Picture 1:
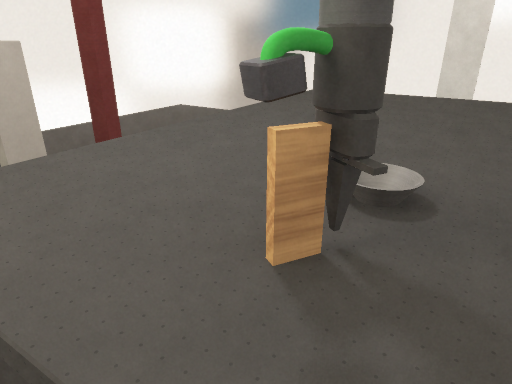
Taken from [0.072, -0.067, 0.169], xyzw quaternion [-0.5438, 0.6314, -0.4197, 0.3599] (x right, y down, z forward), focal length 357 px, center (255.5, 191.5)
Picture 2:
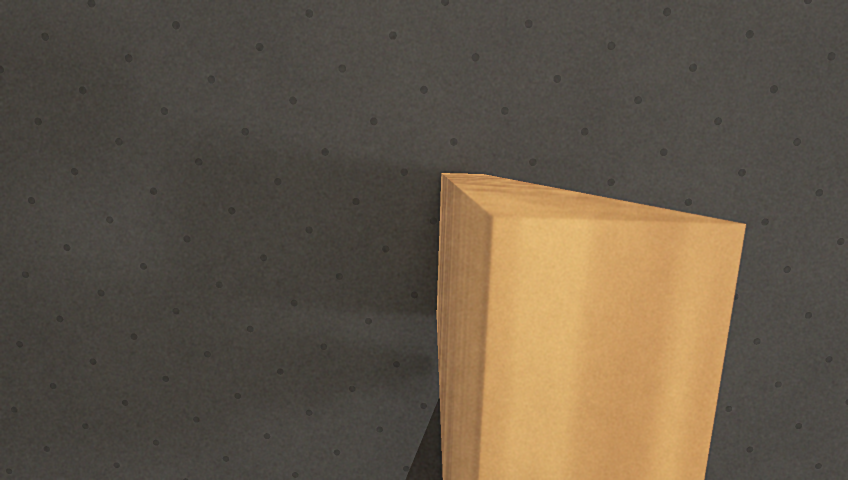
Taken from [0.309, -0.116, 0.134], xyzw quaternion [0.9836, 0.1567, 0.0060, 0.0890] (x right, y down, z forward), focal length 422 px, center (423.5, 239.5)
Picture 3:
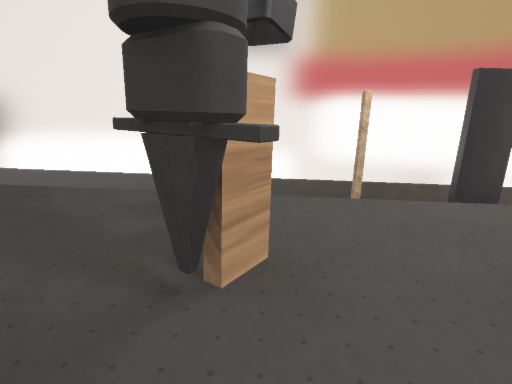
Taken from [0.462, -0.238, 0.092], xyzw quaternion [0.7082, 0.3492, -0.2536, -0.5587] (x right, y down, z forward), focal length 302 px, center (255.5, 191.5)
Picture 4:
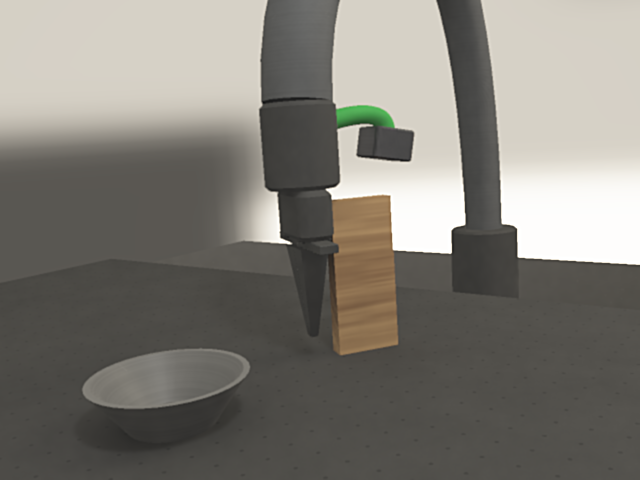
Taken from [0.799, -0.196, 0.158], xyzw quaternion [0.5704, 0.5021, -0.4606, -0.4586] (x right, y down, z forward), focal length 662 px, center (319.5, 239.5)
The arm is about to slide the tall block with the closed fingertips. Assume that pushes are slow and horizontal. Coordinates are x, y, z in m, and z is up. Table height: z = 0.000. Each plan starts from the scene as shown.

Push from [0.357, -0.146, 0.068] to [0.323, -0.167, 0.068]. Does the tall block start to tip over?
Yes

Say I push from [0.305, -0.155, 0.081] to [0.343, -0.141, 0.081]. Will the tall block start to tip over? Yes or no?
Yes
